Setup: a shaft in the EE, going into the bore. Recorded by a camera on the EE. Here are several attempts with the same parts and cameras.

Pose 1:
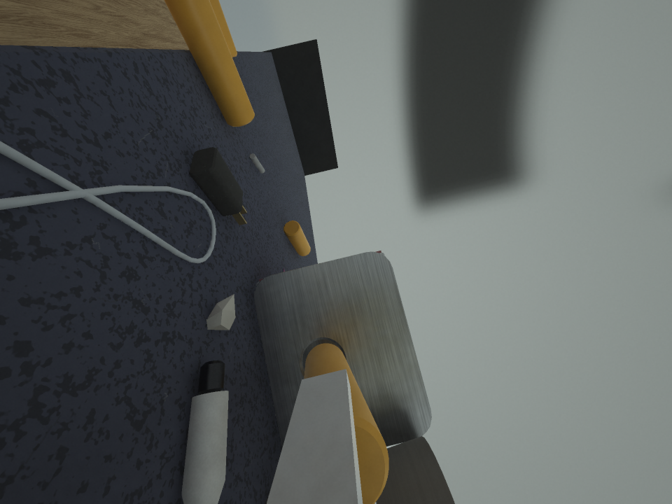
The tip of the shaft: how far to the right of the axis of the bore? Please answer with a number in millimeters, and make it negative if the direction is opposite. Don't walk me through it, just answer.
+2.2
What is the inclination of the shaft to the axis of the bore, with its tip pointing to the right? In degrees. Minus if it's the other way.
-6.6
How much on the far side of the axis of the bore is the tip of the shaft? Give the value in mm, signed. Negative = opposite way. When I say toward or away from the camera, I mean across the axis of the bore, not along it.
-0.9
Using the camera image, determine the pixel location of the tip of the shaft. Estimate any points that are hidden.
[325, 363]
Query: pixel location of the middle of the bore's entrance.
[322, 361]
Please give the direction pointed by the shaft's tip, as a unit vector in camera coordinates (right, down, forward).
[-0.10, 0.15, 0.98]

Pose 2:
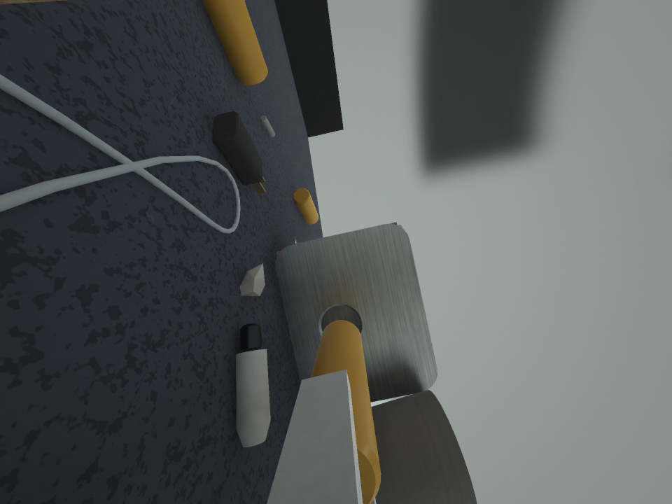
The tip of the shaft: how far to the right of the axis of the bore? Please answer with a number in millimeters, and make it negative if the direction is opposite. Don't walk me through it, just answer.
+0.9
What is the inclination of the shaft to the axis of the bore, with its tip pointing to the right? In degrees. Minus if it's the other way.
+1.3
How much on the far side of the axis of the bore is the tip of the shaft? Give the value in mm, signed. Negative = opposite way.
+3.9
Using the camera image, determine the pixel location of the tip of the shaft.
[341, 338]
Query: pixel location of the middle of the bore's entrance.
[340, 325]
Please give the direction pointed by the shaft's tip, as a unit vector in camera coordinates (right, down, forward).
[0.05, -0.06, 1.00]

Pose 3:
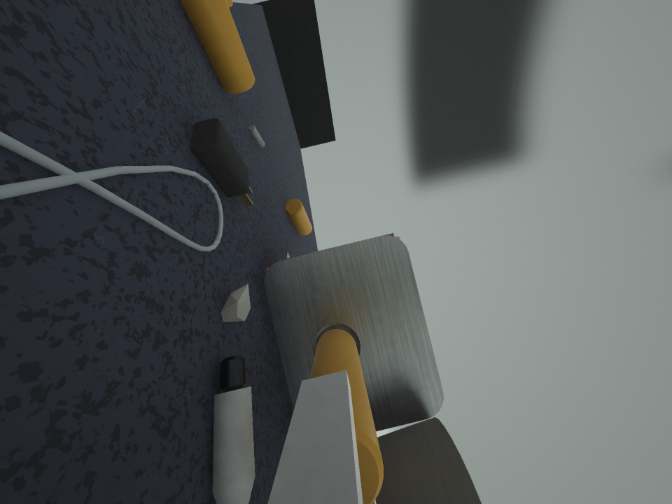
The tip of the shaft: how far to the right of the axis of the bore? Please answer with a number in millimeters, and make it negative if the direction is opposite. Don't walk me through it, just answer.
0.0
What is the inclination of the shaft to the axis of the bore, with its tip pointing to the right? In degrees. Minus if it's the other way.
0.0
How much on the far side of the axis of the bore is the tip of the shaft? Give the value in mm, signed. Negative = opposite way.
0.0
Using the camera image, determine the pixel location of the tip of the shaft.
[336, 348]
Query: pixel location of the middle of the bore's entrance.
[336, 347]
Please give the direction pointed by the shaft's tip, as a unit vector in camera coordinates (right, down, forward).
[0.00, 0.03, 1.00]

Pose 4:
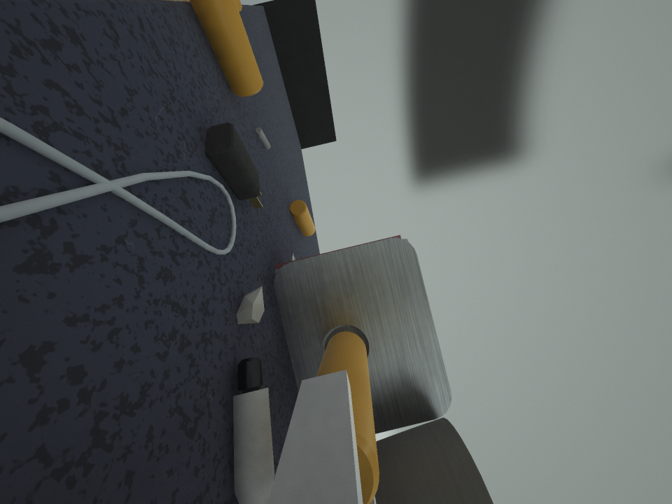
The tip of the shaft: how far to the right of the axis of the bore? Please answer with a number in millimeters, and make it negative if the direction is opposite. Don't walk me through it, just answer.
+0.4
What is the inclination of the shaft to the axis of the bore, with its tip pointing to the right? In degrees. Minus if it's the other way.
+5.0
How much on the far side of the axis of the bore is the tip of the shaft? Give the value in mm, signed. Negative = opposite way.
+0.3
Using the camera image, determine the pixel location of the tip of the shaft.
[346, 350]
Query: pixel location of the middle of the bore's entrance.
[345, 348]
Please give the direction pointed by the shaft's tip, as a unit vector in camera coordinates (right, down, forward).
[0.09, 0.04, 0.99]

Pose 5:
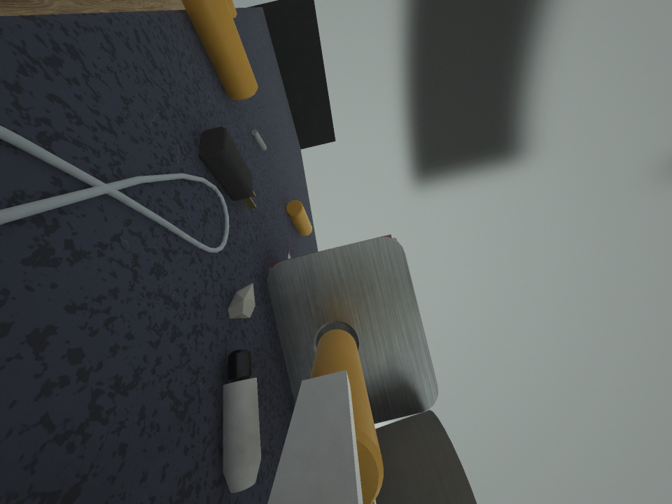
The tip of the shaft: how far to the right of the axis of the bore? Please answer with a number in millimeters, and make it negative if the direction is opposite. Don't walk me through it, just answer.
+0.7
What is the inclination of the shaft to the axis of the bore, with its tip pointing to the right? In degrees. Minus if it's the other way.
+0.2
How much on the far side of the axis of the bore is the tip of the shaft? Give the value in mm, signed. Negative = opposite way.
-0.2
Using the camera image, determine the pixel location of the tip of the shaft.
[337, 348]
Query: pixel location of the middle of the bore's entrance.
[336, 343]
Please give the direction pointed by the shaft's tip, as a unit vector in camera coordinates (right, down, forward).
[0.01, 0.03, 1.00]

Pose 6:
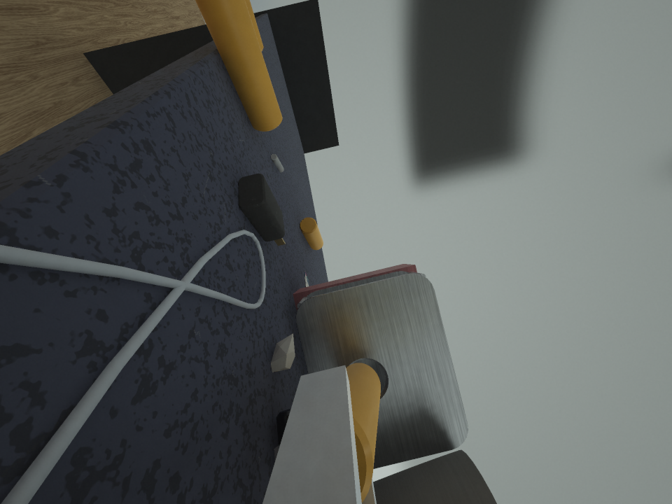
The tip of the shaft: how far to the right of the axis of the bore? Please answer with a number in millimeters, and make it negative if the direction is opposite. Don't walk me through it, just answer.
-4.9
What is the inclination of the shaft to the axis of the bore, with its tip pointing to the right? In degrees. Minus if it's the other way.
+8.1
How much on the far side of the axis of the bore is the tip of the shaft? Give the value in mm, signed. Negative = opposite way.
-6.6
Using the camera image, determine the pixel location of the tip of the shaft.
[360, 384]
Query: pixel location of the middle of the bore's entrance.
[365, 381]
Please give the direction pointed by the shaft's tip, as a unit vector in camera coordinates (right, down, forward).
[0.20, 0.30, 0.93]

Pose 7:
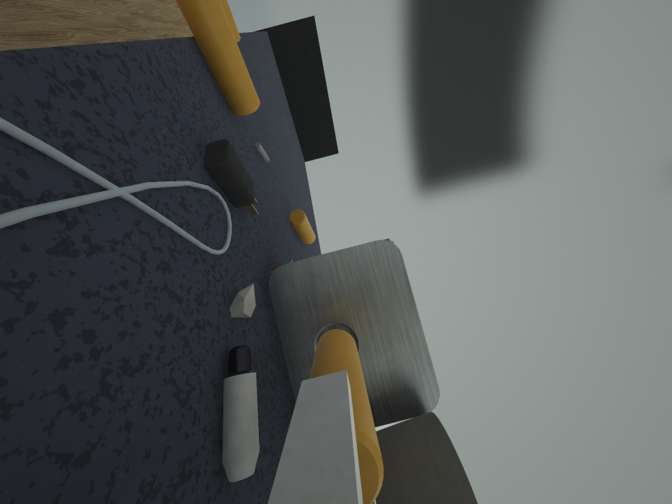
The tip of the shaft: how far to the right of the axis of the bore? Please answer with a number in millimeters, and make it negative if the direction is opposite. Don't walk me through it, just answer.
+0.4
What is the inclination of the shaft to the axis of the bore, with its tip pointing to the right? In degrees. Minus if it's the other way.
-1.6
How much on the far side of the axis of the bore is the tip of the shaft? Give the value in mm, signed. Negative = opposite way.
-2.4
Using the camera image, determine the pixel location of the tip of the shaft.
[336, 348]
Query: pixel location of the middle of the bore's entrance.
[336, 345]
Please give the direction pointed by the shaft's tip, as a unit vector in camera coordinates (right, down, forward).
[0.00, 0.03, 1.00]

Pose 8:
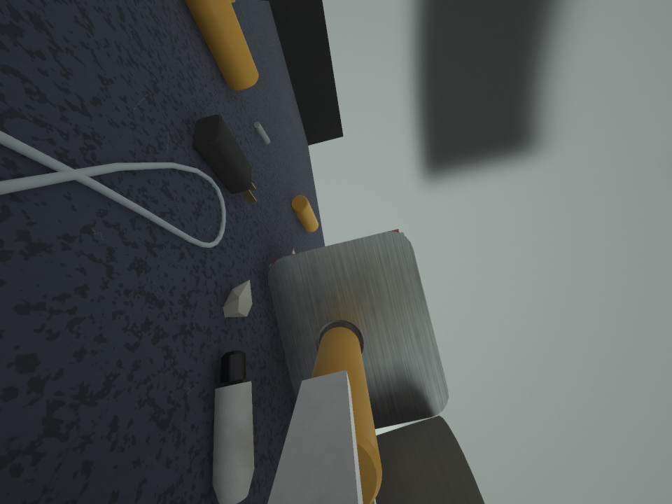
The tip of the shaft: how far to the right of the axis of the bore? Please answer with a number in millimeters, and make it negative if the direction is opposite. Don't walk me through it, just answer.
+0.2
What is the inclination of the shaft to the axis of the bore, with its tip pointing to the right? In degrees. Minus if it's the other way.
-0.3
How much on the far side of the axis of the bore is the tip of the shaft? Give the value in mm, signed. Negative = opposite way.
+1.2
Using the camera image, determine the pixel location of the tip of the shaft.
[339, 346]
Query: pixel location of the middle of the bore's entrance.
[339, 343]
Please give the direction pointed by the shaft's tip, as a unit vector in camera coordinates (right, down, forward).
[0.03, 0.01, 1.00]
